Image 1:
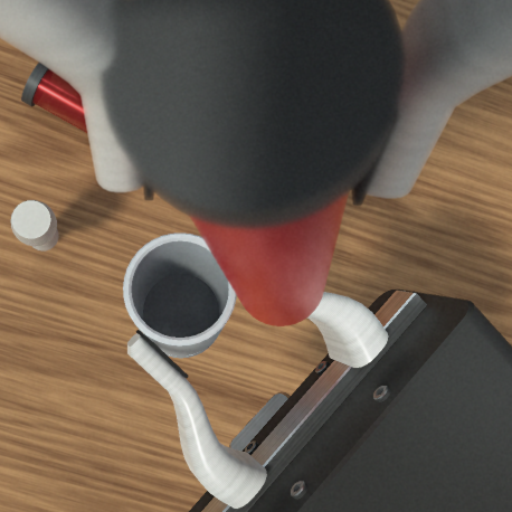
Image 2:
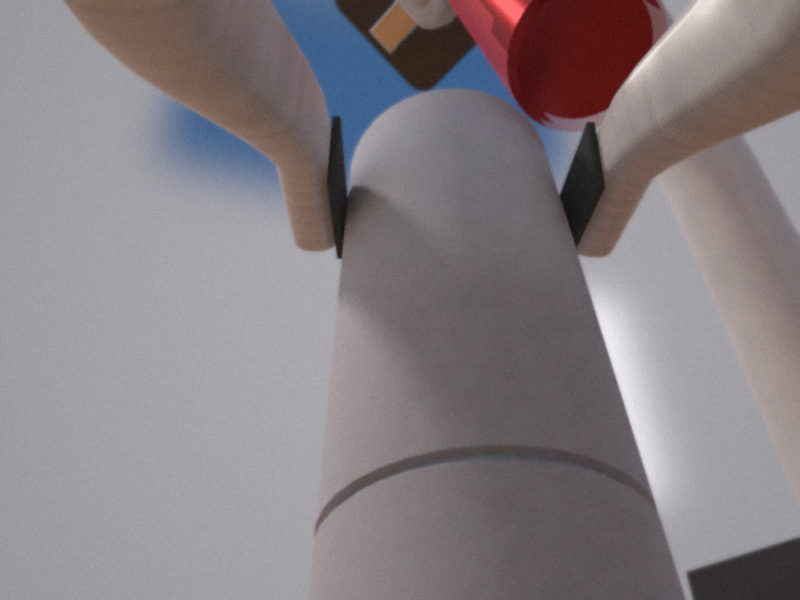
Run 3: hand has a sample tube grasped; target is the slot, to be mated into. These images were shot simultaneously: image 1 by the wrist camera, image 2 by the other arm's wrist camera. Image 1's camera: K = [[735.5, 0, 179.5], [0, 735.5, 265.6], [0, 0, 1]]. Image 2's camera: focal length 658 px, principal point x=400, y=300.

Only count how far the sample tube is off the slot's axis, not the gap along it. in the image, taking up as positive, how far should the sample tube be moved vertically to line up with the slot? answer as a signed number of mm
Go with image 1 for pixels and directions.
-0.9 mm
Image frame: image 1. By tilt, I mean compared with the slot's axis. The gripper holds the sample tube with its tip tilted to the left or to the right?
The tip is tilted to the right.
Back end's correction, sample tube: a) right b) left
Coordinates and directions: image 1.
a
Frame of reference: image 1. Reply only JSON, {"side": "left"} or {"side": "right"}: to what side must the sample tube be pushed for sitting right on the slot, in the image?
{"side": "left"}
